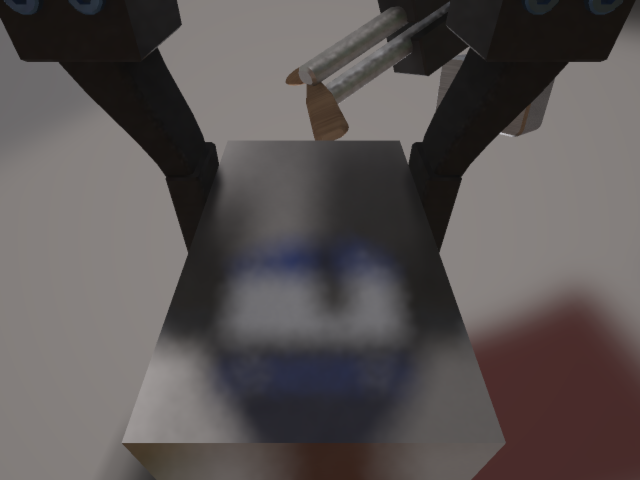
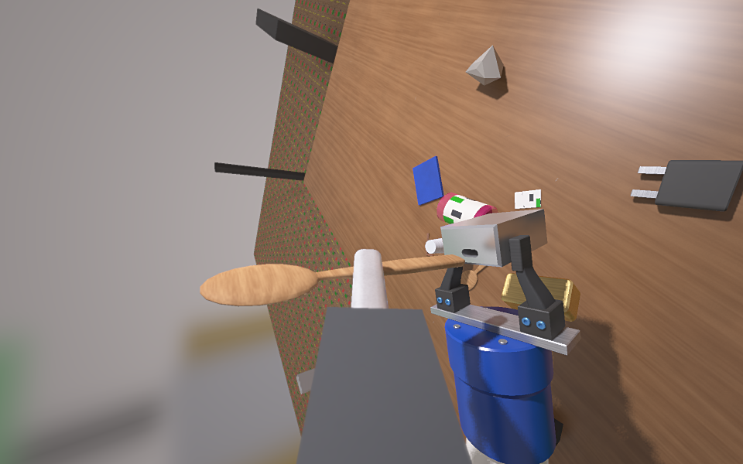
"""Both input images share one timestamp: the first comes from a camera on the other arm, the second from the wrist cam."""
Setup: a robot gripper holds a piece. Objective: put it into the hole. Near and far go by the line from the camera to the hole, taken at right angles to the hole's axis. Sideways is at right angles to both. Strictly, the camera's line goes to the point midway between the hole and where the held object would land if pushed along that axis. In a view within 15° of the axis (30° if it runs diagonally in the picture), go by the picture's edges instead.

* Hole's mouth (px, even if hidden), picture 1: (319, 165)
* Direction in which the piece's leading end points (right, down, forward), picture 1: [0.07, 0.54, -0.84]
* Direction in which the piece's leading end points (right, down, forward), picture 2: [0.85, -0.02, 0.52]
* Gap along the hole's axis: 16 mm
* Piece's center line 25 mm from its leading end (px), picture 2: (430, 263)
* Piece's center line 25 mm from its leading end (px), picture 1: (324, 113)
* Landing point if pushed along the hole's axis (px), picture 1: (335, 165)
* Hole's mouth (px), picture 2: (469, 253)
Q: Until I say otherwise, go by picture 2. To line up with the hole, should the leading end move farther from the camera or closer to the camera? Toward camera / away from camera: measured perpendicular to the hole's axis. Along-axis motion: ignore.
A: Farther
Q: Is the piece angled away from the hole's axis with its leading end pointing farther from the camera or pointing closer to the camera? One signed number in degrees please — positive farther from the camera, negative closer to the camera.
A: -0.3
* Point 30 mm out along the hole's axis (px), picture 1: (318, 116)
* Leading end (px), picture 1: (332, 136)
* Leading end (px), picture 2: (460, 259)
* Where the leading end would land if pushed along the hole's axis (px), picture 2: (475, 253)
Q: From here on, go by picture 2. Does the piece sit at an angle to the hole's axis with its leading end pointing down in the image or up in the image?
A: Down
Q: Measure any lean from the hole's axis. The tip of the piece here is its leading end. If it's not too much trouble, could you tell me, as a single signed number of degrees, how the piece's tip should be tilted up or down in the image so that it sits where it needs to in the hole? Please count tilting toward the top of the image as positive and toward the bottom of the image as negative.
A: +10.5°
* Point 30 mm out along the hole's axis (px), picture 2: (440, 264)
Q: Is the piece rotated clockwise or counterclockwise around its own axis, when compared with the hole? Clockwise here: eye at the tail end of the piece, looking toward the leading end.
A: Clockwise
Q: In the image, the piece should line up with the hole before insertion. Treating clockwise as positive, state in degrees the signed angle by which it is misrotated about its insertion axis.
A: +21.2°
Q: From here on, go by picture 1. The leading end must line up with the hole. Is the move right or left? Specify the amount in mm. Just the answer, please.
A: 4 mm left
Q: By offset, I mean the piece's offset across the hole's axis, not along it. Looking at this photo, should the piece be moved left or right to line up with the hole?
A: It should be moved left.
